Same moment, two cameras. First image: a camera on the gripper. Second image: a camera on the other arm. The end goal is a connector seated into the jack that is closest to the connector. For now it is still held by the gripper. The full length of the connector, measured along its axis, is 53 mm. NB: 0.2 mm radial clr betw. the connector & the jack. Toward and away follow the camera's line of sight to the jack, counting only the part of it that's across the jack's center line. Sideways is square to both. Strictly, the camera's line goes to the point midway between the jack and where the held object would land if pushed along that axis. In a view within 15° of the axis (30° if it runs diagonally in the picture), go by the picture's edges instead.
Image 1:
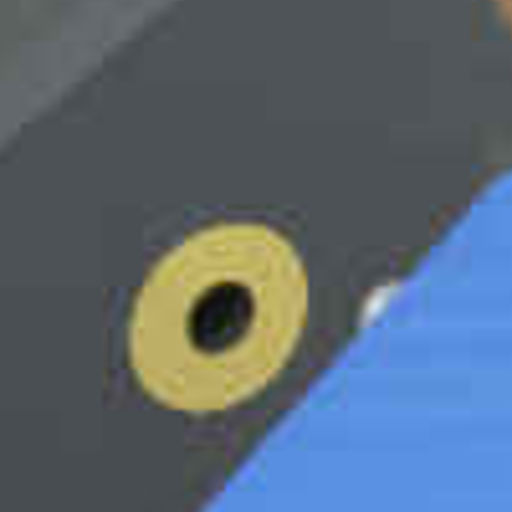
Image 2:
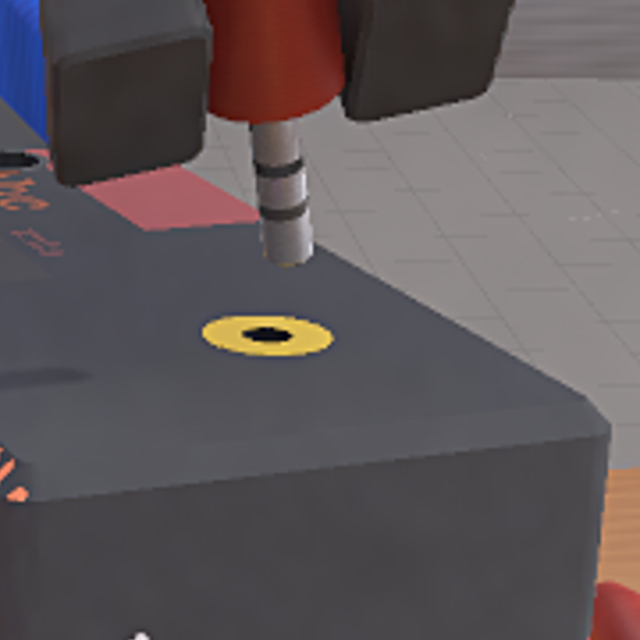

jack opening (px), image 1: (221, 317)
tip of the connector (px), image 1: (376, 313)
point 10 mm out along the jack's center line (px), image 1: (321, 391)
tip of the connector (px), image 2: (288, 258)
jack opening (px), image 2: (267, 335)
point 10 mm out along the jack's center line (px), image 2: (274, 205)
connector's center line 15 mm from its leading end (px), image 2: (268, 74)
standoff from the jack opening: 7.4 mm
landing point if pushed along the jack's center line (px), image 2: (283, 355)
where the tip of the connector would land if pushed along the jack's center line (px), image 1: (301, 264)

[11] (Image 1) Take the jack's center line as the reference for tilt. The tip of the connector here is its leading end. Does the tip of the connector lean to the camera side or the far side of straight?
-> It leans to the camera side, by 17.0°.

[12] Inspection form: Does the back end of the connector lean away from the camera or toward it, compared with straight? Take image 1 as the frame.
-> The back end leans 17.0° away from the camera.

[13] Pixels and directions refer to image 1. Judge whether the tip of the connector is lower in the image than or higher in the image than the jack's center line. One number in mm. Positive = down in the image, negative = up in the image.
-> -4.3

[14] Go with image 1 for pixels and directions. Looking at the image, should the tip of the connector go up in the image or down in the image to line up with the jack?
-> down

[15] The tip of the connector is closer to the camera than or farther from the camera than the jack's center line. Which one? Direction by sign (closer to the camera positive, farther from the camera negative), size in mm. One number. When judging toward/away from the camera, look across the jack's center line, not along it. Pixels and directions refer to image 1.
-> -2.1

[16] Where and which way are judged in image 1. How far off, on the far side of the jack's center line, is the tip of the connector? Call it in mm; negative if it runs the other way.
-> 2.1
